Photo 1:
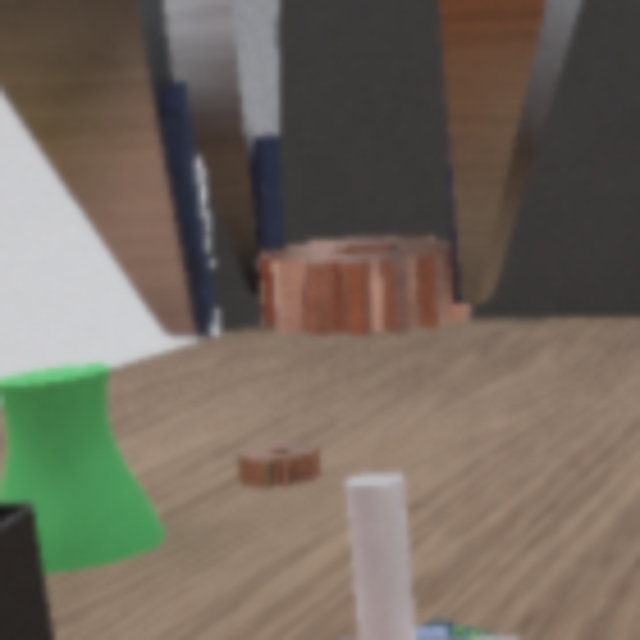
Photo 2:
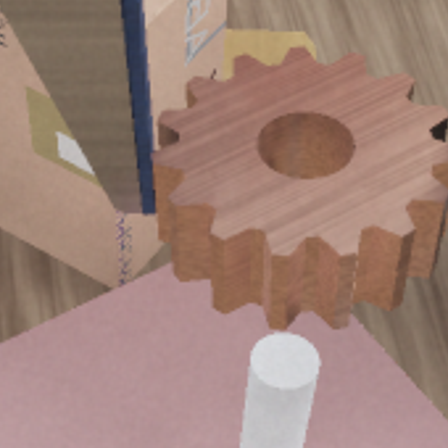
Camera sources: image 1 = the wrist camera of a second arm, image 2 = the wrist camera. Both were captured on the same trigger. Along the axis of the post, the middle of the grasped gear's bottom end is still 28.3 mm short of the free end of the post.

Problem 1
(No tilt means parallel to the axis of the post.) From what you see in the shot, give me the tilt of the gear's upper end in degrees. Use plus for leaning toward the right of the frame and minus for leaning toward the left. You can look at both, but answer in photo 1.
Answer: 2°
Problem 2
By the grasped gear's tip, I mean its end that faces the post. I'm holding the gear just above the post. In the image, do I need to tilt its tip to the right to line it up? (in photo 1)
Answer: Yes
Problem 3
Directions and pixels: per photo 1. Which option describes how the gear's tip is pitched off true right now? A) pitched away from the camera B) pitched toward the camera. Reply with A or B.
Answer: A
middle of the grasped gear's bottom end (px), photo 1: (367, 317)
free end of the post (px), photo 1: (374, 479)
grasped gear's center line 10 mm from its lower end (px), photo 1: (364, 259)
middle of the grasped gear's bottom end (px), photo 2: (300, 222)
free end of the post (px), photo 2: (285, 360)
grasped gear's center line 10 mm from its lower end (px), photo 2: (305, 157)
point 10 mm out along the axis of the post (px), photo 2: (292, 315)
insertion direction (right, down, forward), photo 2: [-0.06, 0.48, 0.87]
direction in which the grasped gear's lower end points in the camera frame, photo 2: [0.00, 0.52, 0.85]
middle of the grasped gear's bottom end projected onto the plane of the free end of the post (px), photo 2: (278, 362)
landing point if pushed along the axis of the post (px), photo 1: (380, 479)
